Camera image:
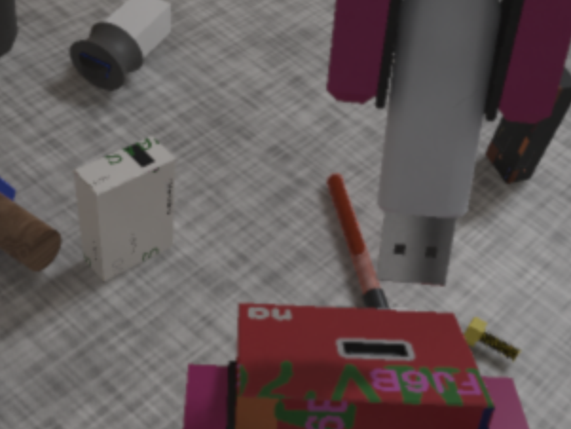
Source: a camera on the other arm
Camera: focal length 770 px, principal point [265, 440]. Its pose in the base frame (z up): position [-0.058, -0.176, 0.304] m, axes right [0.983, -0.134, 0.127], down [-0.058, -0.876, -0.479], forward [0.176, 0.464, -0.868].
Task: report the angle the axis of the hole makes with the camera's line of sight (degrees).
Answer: 59.7

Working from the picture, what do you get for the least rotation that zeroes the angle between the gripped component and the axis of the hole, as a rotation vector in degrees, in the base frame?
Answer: [10, -1, 1]

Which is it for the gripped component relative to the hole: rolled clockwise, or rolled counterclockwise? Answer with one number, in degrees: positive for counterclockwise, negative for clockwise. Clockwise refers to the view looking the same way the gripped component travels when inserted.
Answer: -11.0

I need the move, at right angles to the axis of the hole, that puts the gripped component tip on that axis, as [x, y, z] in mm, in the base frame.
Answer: [-3.4, 1.9, -0.8]

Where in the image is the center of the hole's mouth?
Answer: [375, 349]

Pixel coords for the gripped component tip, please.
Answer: [410, 280]

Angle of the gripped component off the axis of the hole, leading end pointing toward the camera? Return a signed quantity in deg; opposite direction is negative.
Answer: 10.1

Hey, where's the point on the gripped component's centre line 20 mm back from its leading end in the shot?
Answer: [427, 160]

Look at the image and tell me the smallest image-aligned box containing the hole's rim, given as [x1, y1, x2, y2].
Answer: [341, 341, 409, 357]

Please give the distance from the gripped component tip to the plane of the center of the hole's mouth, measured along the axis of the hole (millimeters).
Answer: 15.3

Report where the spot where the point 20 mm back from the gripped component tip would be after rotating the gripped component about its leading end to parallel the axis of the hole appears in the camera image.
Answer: [433, 165]

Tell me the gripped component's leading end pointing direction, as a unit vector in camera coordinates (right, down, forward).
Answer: [-0.06, 0.88, 0.46]

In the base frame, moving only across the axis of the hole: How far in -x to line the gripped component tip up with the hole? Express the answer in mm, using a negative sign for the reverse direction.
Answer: 3.4

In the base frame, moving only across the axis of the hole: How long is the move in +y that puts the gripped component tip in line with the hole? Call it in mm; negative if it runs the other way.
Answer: 1.9

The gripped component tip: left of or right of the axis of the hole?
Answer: Right

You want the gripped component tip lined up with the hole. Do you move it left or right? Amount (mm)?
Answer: 4.0 mm left

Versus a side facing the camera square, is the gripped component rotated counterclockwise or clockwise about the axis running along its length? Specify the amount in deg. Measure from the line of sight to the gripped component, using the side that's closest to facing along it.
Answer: 2.6 deg counterclockwise

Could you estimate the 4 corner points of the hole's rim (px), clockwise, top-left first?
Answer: [341, 341], [405, 344], [409, 357], [344, 354]
